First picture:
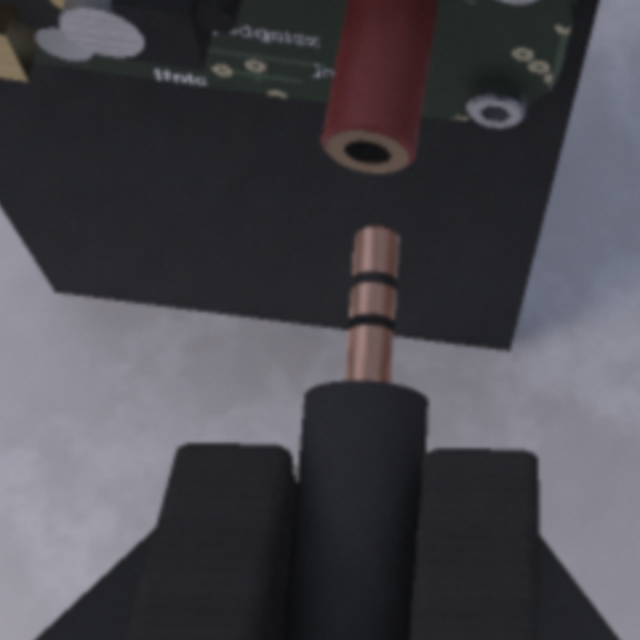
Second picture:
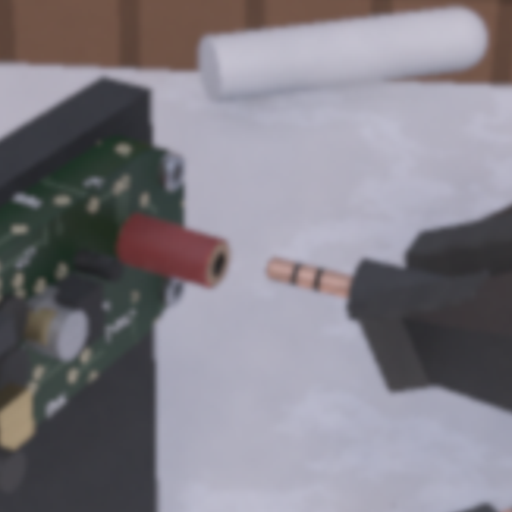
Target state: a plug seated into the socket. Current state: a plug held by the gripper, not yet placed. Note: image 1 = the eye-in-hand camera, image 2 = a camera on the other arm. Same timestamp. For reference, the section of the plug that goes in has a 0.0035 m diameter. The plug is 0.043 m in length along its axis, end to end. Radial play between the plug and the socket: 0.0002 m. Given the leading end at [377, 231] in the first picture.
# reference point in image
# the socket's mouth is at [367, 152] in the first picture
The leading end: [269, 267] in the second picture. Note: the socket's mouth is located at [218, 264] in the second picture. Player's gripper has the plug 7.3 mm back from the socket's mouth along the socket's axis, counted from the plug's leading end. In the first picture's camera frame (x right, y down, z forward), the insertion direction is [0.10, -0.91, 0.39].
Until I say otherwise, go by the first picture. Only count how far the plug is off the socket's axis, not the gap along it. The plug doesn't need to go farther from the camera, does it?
Yes, it does.
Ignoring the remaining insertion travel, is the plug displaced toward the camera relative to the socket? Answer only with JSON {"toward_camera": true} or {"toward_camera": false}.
{"toward_camera": true}
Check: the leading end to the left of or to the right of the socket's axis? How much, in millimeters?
2 mm right
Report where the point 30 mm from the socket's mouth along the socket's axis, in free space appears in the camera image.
[305, 511]
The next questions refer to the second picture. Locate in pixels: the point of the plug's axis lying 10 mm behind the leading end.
[332, 282]
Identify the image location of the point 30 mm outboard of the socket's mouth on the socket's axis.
[403, 319]
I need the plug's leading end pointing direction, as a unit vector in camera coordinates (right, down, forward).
[-0.92, -0.25, 0.29]
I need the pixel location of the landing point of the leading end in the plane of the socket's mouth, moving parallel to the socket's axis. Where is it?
[225, 254]
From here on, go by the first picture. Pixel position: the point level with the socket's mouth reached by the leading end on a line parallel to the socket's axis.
[390, 151]
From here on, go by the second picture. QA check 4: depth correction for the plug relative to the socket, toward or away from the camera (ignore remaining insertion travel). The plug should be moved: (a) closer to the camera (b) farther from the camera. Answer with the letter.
a
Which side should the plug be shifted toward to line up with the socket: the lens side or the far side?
the lens side
